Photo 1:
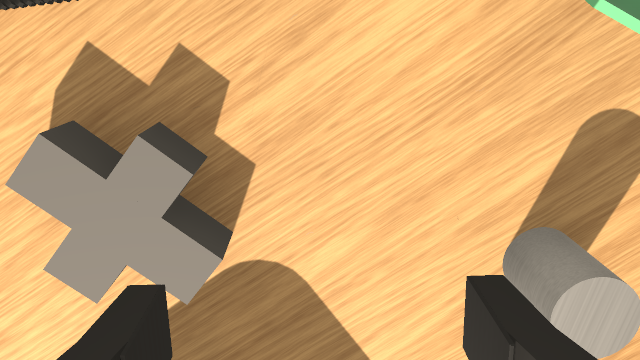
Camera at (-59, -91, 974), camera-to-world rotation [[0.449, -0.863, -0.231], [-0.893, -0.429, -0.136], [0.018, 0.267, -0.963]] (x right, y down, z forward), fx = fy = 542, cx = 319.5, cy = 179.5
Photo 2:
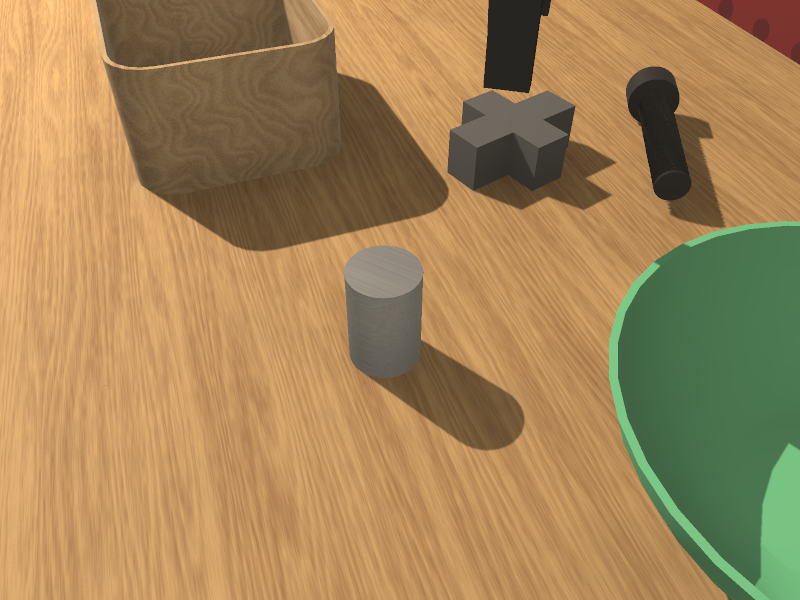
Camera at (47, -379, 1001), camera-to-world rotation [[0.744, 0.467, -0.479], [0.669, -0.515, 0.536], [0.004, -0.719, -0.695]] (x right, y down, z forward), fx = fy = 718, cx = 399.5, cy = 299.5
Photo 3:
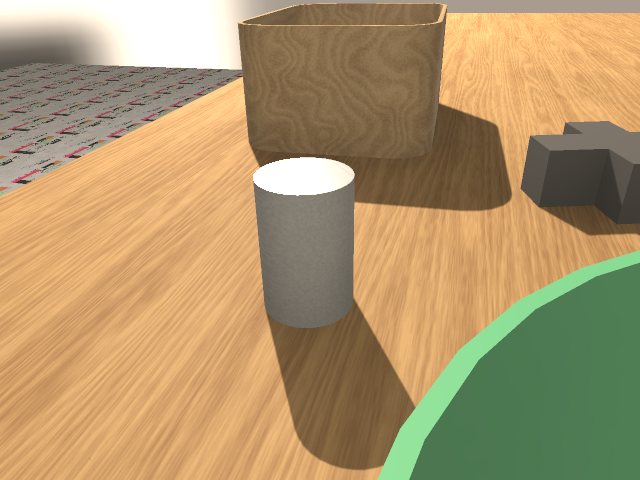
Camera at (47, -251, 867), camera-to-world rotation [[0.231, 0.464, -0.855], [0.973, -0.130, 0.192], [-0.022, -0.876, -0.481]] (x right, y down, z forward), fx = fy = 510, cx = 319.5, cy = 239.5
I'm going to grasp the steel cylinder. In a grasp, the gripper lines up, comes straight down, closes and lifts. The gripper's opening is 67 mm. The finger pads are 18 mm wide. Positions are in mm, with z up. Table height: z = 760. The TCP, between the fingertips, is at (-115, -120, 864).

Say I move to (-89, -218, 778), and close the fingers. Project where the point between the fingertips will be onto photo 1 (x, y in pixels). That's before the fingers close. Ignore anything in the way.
(564, 250)

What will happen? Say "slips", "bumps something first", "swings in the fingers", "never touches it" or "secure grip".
secure grip
